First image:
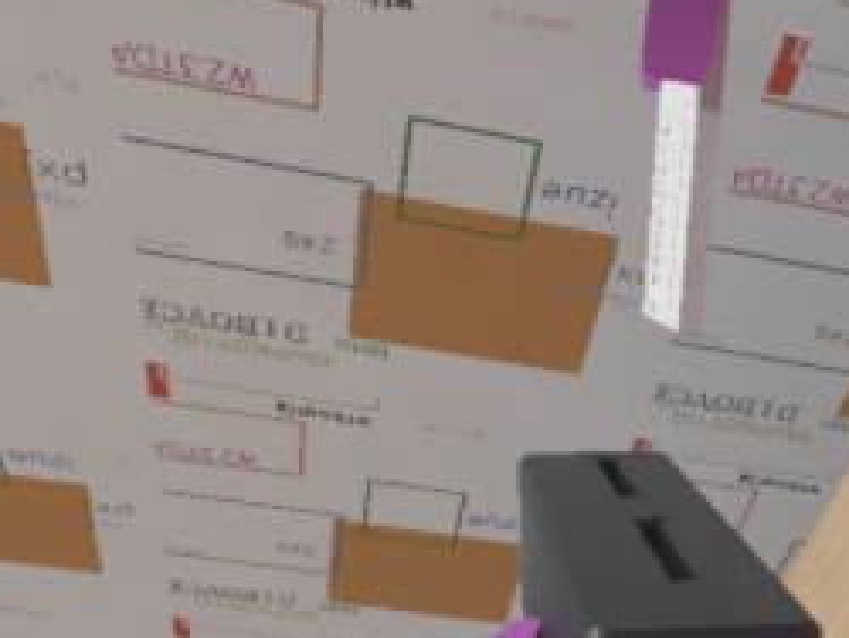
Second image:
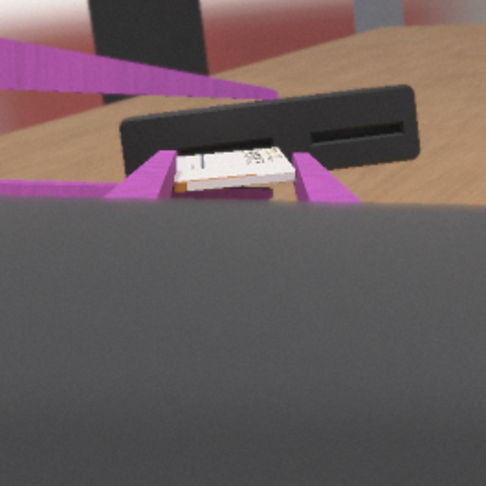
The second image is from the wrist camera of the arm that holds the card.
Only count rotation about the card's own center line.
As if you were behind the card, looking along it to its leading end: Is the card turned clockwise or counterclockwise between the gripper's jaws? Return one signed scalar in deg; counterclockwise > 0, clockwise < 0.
+6
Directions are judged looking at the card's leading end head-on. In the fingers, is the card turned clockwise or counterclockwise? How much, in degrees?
clockwise, 6°
